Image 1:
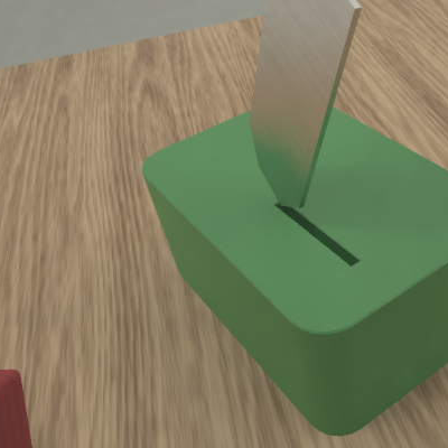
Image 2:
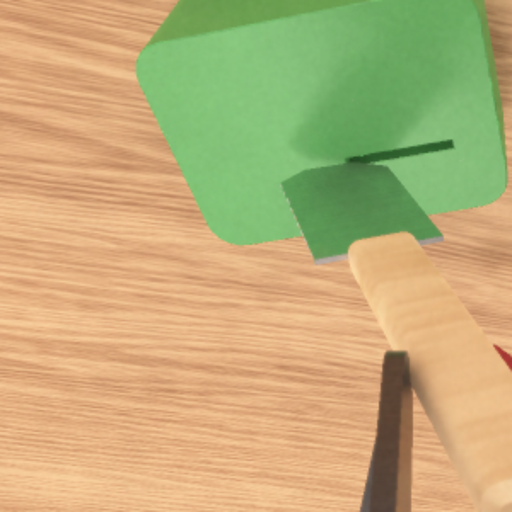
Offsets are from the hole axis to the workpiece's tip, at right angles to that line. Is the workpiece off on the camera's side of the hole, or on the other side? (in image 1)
the other side
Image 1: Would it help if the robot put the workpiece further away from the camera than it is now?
No
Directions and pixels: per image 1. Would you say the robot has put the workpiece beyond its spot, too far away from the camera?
Yes
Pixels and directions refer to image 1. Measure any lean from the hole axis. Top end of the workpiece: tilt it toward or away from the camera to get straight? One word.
away
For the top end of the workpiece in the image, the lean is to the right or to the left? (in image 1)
right
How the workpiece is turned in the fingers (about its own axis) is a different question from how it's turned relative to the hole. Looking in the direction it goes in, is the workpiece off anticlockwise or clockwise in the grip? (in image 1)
anticlockwise
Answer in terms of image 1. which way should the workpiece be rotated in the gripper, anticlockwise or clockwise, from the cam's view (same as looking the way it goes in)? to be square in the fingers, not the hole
clockwise
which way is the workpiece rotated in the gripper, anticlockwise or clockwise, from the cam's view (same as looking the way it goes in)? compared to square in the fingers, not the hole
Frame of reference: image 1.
anticlockwise
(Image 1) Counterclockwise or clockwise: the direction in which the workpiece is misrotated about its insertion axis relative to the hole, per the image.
clockwise
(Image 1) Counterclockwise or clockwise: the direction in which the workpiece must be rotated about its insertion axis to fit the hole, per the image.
counterclockwise
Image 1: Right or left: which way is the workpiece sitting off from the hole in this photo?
left
